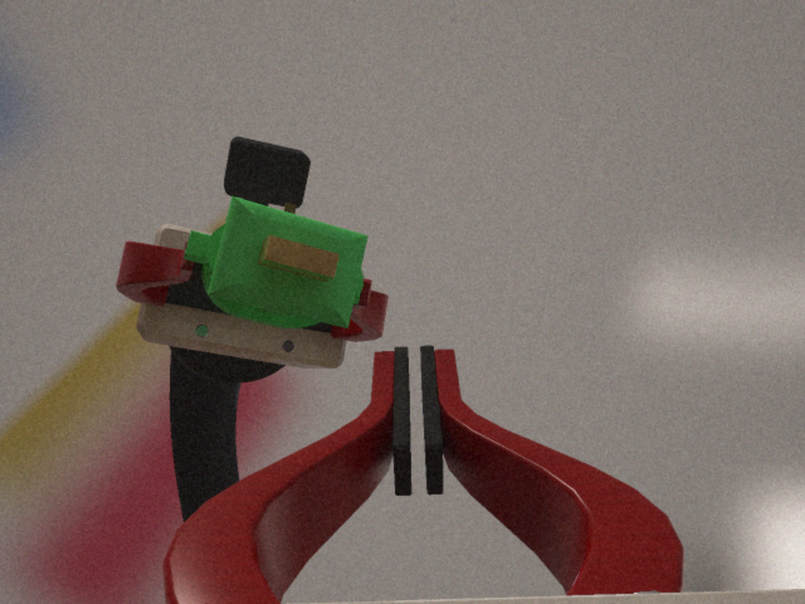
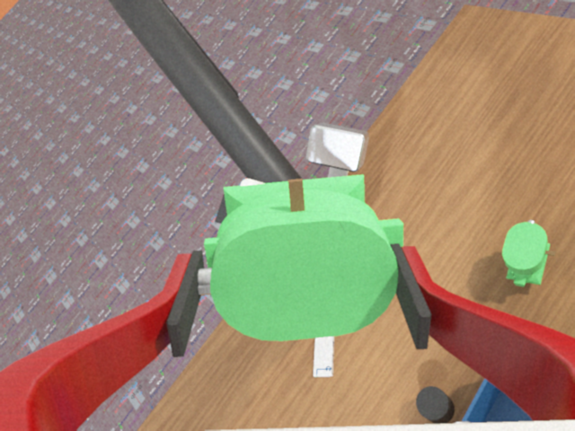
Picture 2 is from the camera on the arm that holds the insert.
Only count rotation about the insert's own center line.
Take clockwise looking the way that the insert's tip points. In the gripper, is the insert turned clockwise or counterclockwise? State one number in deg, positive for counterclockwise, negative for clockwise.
3

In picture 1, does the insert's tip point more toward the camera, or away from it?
toward

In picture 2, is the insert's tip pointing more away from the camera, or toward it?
away
